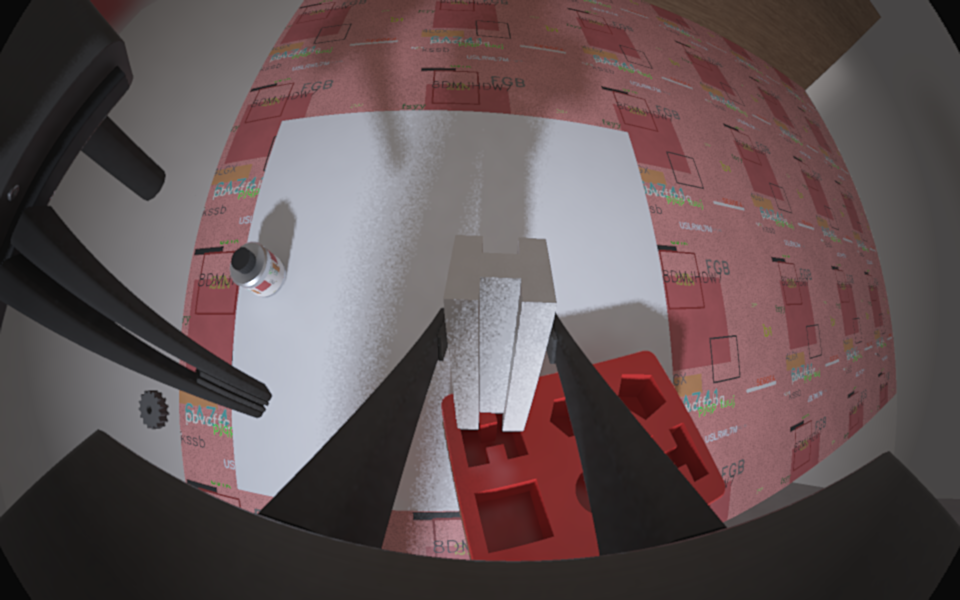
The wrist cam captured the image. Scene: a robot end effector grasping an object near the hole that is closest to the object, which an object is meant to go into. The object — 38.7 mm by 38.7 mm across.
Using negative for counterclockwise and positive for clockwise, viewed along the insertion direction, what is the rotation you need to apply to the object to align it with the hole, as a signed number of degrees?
-15.2°
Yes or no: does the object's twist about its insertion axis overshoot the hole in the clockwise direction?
Yes
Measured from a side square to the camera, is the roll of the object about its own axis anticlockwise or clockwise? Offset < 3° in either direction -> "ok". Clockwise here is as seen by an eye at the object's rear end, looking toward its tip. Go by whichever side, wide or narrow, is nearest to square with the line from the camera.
ok
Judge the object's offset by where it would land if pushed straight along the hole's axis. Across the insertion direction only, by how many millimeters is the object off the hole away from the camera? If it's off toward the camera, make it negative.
+8.0 mm
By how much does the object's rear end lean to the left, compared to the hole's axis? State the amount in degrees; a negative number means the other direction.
-0.8
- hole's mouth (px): (491,434)
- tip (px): (491,401)
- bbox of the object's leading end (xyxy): [457, 374, 522, 430]
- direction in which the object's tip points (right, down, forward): [-0.01, 0.71, 0.70]
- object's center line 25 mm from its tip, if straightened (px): (492,380)
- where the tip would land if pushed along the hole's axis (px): (490,424)
